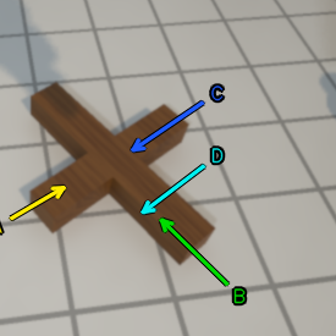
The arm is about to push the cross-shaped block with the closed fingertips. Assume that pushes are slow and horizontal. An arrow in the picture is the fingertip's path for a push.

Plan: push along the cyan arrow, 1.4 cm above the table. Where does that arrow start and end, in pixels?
From (203, 166) to (143, 212)

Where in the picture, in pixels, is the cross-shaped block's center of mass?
(111, 164)

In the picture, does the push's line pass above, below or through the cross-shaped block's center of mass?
Below it

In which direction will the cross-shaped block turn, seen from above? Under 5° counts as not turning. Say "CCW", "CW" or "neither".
CW
